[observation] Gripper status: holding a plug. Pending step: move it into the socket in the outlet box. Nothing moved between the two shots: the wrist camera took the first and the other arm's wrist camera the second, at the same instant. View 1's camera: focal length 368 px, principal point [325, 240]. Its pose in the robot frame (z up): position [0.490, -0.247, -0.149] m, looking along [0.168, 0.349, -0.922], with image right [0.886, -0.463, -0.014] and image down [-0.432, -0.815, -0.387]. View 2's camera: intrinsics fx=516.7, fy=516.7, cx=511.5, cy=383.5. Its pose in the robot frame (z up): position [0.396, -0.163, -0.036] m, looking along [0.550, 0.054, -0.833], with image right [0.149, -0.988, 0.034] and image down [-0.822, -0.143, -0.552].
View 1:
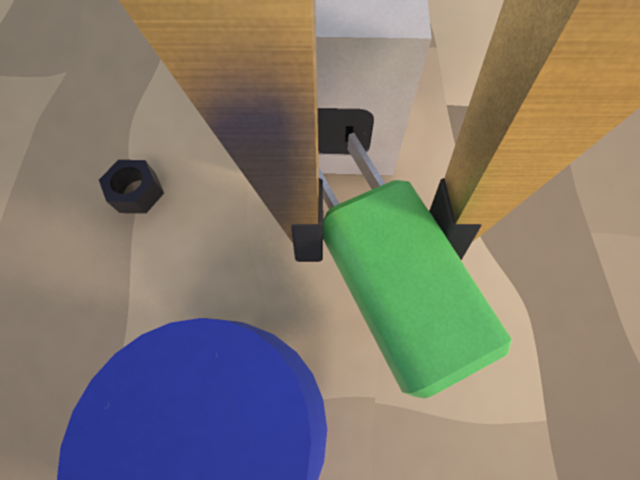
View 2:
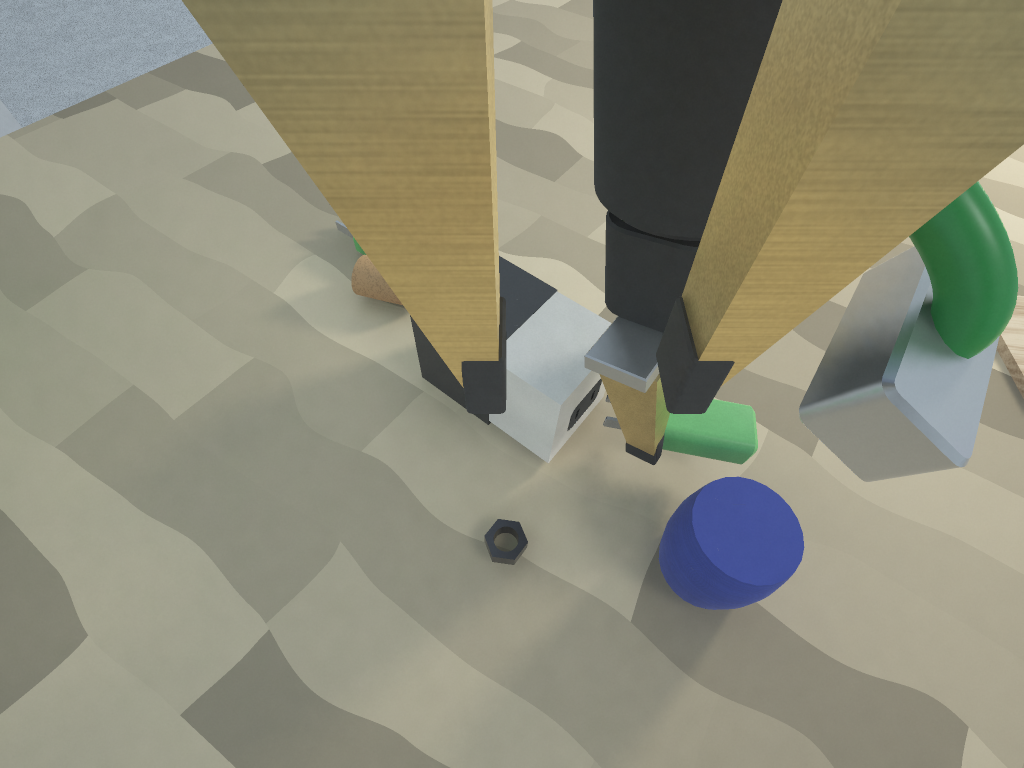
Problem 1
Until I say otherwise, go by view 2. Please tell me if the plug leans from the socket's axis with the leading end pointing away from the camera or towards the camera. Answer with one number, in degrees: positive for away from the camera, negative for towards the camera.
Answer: -17

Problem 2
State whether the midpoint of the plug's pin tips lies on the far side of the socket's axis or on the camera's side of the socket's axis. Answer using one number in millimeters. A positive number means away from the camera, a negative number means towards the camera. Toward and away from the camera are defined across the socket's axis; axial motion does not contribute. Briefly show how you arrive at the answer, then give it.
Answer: View 2: leading end at [605, 408], socket at [585, 404]
View 1: leading end at [328, 148], socket at [327, 133]
Let g be the gap along the axis, d the offset away from view 2's camera, and s the offset downward in view 2
s ≈ -3.5 mm
In view 2 it looks 8.4 mm out along the axis: 0.98 g + 0.19 d = 8.4
In view 1 it looks 0.5 mm across the axis (right is positive): 0.55 d - 0.83 s = 0.5
Solving: g = 9.4 mm, d = -4.4 mm
Answer: -4.4

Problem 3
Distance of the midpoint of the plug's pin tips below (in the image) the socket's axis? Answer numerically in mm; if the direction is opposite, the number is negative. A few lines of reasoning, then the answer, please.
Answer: Leading end at [605, 408], socket at [585, 404]
Gap along the axis ≈ 9.4 mm
Pushed straight in, it lands at [587, 397]
Its miss has a component of 7.8 px up in the image
Scale that way ≈ 2.23 px/mm
Offset = 7.8 / 2.23 = 3.5 mm
Answer: -3.5

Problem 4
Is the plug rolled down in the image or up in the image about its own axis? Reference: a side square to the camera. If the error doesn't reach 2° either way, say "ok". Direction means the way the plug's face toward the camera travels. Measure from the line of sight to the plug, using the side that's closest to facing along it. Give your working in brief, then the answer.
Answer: Across its leading end, its midline runs from [604, 422] to [606, 395]
Square to the camera, that would run from [602, 424] to [608, 392]
So it's rolled about 33° up in the image
Answer: Up

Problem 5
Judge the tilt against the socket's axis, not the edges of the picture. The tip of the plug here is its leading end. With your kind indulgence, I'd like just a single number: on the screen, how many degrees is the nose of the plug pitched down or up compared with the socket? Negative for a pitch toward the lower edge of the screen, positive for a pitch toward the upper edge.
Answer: -23°

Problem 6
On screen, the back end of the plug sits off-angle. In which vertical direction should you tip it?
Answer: Down
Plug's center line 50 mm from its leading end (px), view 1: [427, 319]
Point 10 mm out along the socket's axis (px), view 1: [326, 162]
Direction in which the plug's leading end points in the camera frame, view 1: [-0.43, -0.84, 0.33]
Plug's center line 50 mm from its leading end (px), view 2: [719, 430]
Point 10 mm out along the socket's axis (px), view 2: [603, 416]
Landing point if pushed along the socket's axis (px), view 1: [330, 120]
